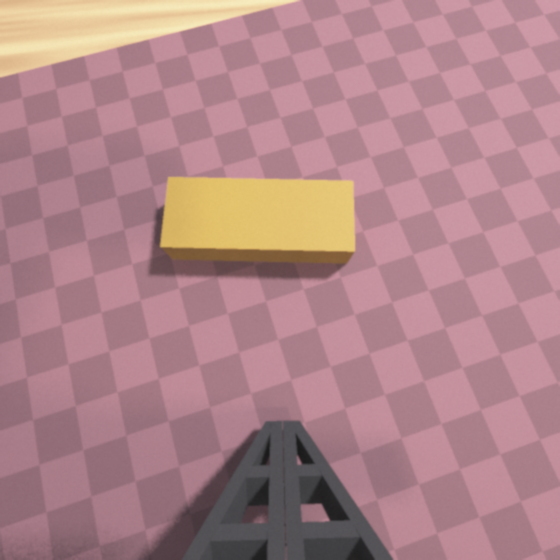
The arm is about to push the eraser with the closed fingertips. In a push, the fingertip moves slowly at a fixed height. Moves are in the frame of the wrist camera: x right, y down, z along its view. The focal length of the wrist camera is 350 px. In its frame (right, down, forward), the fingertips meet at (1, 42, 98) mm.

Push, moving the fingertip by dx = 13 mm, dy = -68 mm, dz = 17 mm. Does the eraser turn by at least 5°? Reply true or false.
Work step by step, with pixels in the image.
The push goes from (282, 429) to (322, 199).
In the image, it goes mostly up.
The center of mass is at (260, 221).
The push's line passes right of the center of mass.
Pushing up, right of the center of mass, turns it counterclockwise.
Answer: true
